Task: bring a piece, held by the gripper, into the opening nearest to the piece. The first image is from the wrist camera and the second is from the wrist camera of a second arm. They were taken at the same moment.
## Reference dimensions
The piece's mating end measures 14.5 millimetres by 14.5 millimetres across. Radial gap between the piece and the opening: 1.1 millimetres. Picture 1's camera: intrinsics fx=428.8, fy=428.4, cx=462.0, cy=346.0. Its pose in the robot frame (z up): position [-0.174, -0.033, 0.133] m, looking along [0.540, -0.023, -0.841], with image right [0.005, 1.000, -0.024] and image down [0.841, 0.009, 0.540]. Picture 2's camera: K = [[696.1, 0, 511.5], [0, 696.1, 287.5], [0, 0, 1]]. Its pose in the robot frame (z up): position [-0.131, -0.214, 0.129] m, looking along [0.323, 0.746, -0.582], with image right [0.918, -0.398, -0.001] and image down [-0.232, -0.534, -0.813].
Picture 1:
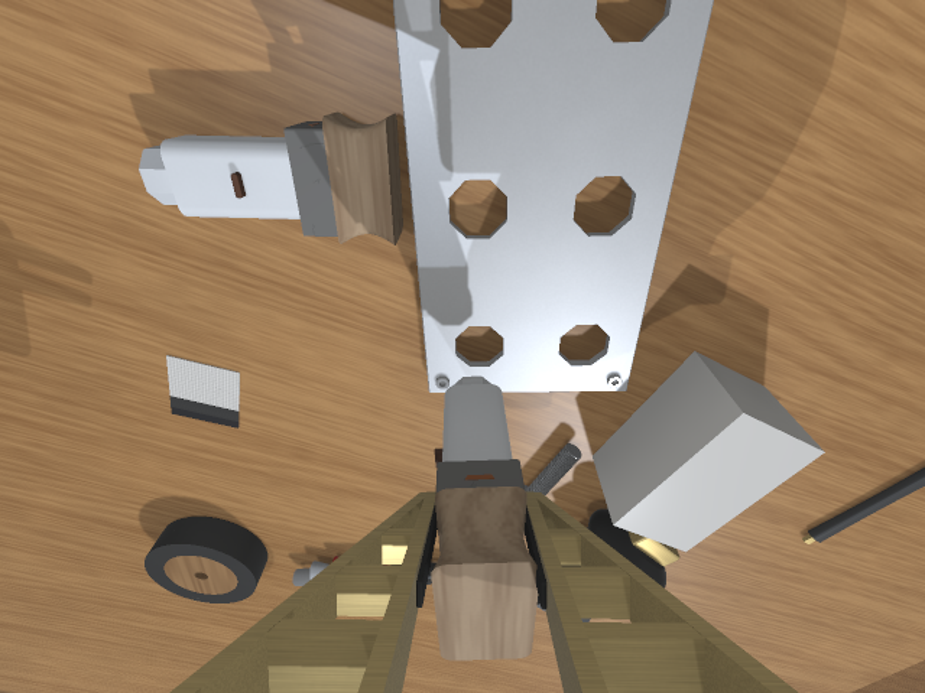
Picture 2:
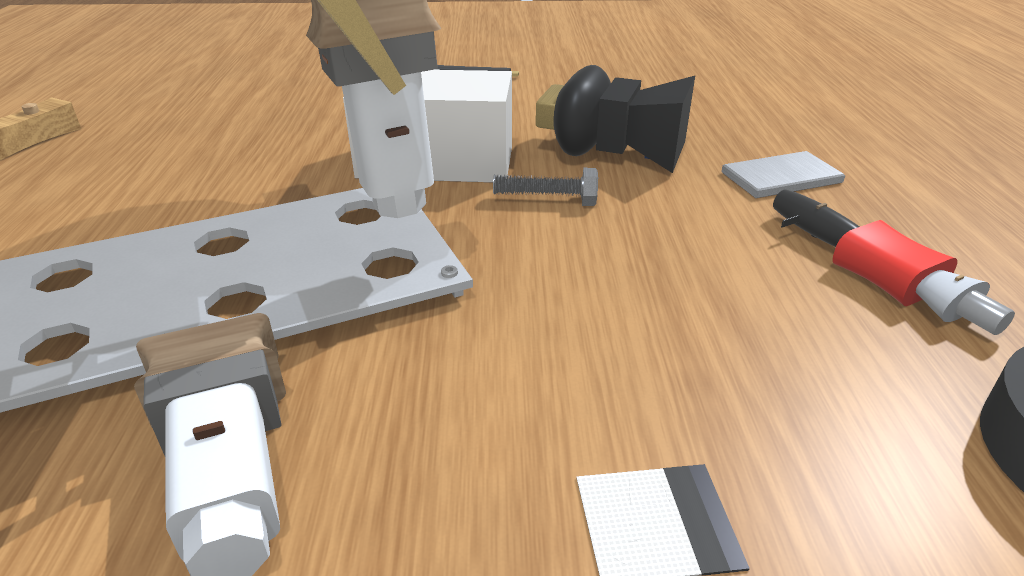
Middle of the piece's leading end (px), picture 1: [472, 394]
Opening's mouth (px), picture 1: [479, 347]
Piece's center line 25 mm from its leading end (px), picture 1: [476, 452]
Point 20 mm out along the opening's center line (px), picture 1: [480, 382]
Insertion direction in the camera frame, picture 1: [0.02, -0.54, 0.84]
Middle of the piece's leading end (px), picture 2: [400, 206]
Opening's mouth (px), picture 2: [390, 262]
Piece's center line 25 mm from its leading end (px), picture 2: [388, 126]
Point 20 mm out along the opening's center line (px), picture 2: [383, 206]
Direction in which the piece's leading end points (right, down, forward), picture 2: [0.05, 0.83, 0.56]
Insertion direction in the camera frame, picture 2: [0.00, 0.81, 0.58]
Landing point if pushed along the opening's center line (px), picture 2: [406, 262]
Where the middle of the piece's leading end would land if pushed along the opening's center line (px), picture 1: [473, 358]
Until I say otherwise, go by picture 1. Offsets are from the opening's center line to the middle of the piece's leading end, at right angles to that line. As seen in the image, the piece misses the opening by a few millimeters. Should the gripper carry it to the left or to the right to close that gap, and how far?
To the right, 2.3 mm
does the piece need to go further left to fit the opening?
no
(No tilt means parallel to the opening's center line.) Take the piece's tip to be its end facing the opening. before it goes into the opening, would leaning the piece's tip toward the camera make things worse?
no
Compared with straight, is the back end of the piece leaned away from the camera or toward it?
Toward the camera
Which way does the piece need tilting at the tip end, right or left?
Right
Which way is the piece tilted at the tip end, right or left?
Left
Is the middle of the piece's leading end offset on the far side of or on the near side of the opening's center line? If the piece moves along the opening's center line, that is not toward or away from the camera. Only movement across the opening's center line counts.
Far side
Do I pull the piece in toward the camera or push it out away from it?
Pull it in toward the camera, 4.6 mm.
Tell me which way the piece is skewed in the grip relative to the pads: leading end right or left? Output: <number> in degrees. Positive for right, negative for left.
-2
